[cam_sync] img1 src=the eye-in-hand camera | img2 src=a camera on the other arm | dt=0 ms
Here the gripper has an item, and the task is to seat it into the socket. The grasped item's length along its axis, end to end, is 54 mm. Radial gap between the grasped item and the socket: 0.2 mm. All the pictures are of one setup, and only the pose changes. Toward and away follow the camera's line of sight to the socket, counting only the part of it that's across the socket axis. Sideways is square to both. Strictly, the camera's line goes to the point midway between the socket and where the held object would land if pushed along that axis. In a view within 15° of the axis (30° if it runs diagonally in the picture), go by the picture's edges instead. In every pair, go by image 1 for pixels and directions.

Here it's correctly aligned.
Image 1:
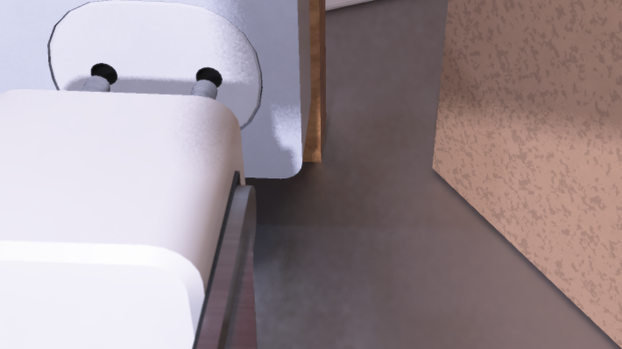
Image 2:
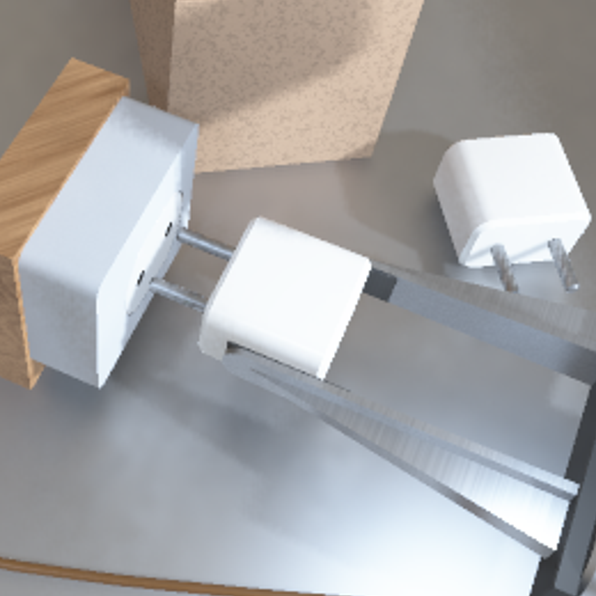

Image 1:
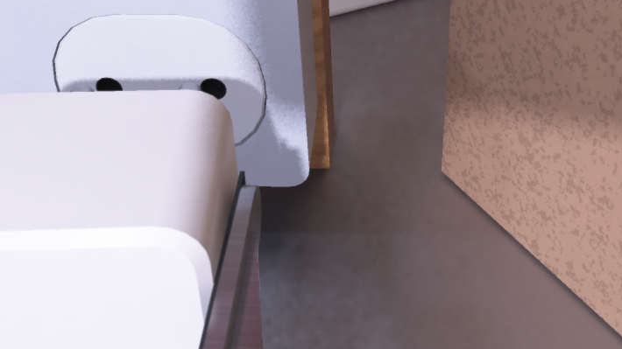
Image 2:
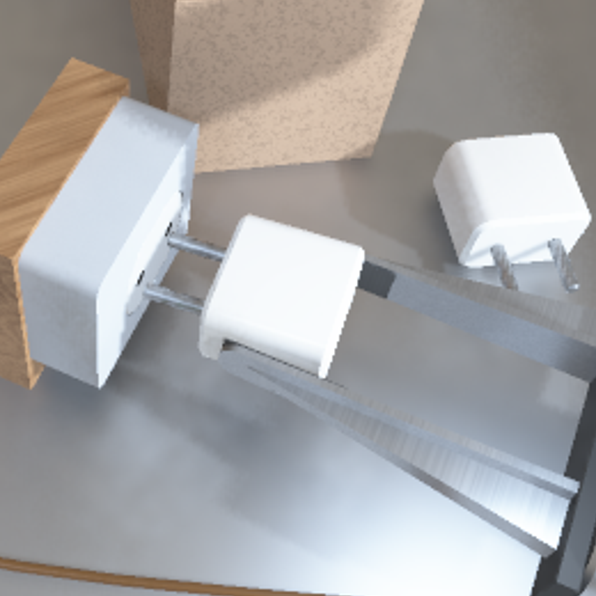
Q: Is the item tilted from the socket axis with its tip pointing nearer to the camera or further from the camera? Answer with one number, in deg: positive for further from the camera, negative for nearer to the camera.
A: 4

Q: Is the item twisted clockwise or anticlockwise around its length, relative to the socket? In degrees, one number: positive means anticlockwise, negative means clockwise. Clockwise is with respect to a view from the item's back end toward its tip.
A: -1

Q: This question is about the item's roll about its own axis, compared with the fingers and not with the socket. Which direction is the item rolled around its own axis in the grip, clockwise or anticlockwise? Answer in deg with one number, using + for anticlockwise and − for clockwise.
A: 1

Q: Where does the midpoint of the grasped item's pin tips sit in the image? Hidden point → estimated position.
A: x=137, y=92

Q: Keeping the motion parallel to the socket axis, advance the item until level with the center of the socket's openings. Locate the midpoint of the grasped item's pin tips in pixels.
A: x=141, y=84

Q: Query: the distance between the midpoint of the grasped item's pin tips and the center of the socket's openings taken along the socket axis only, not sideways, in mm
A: 2.5 mm

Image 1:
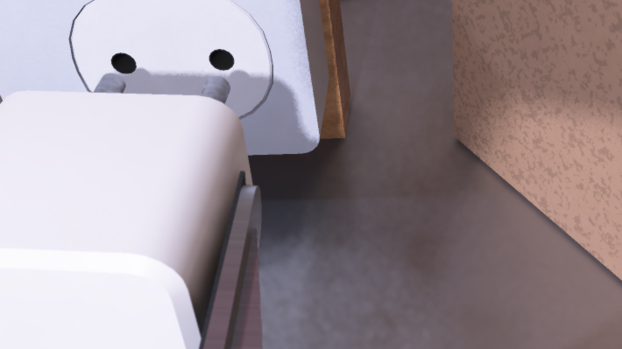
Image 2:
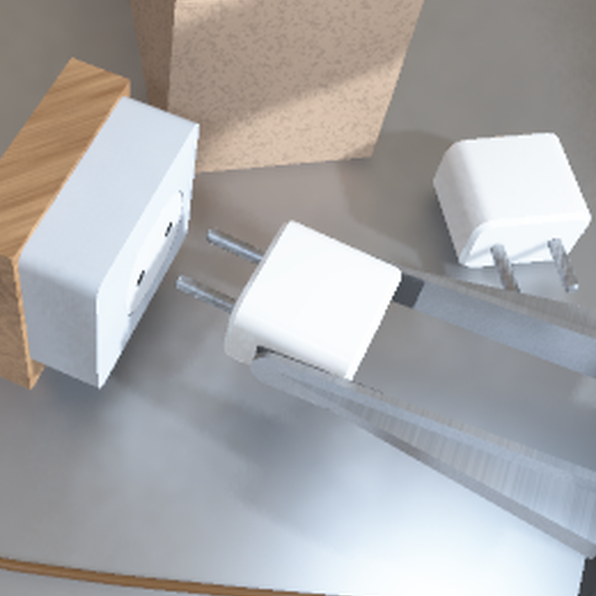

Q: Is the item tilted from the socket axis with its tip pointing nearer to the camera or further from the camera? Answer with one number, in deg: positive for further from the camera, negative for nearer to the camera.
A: -2

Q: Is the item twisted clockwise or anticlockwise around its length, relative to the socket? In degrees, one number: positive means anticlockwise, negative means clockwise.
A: -2

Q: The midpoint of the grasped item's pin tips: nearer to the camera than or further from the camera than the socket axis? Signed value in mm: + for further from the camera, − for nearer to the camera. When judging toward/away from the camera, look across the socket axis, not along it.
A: -3.2

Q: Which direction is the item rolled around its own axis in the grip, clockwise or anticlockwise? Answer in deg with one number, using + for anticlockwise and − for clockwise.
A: 4

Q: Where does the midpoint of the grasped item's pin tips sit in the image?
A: x=166, y=82

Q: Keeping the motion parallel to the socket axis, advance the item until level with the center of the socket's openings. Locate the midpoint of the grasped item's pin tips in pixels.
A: x=180, y=50

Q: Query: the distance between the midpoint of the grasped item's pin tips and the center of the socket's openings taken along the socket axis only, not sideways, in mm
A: 11.0 mm

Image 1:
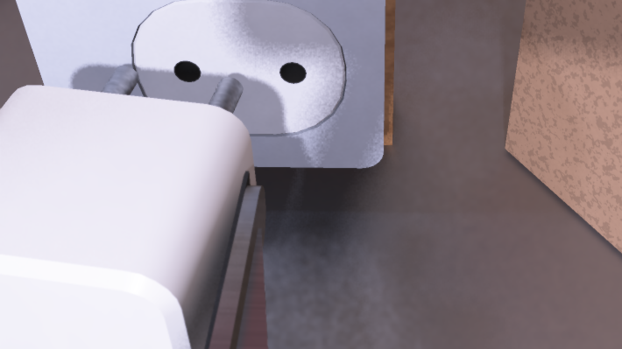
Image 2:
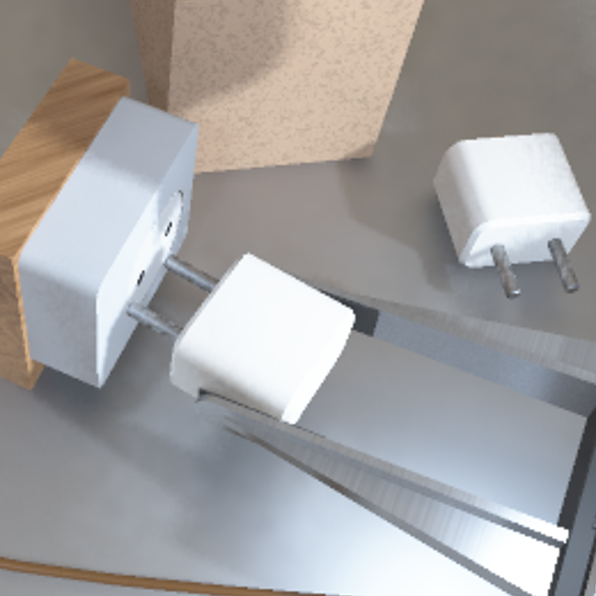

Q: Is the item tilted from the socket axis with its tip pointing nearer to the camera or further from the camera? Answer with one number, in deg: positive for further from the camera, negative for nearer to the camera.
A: -3

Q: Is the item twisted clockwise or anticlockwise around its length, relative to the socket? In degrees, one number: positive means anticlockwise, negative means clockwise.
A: -1

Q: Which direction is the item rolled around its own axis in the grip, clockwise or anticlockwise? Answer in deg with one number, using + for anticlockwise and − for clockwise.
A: 1

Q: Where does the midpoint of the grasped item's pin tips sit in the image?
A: x=179, y=79

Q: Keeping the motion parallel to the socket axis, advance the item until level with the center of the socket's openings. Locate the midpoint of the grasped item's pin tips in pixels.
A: x=182, y=69

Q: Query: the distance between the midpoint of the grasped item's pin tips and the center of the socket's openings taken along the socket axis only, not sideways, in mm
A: 3.0 mm

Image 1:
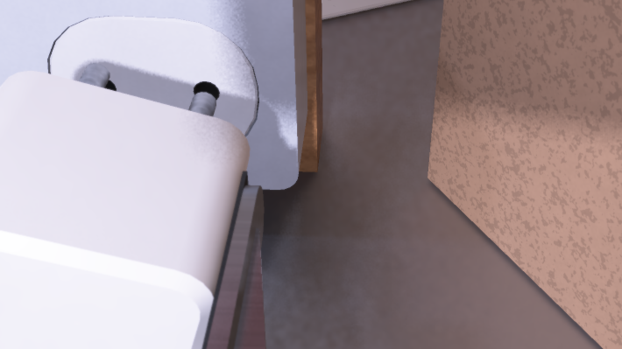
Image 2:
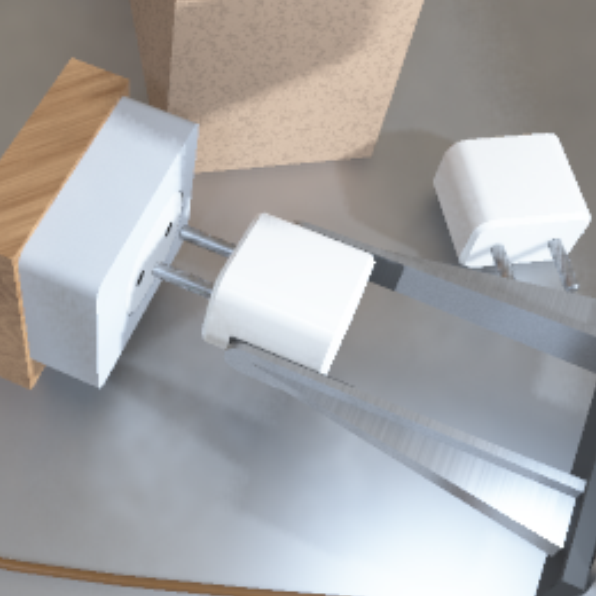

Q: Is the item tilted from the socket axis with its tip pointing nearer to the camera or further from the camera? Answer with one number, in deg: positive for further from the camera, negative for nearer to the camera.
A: 0

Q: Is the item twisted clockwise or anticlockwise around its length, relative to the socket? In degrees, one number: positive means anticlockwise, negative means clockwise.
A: -16

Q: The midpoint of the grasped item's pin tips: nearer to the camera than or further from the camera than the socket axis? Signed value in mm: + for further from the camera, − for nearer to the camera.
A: -3.4

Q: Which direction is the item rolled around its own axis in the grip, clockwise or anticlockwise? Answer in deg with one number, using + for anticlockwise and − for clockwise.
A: -16

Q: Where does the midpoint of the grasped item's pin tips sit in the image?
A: x=152, y=86

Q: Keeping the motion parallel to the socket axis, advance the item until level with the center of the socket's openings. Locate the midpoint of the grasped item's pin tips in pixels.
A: x=157, y=75

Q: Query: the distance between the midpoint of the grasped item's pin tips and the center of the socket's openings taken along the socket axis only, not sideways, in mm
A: 3.7 mm
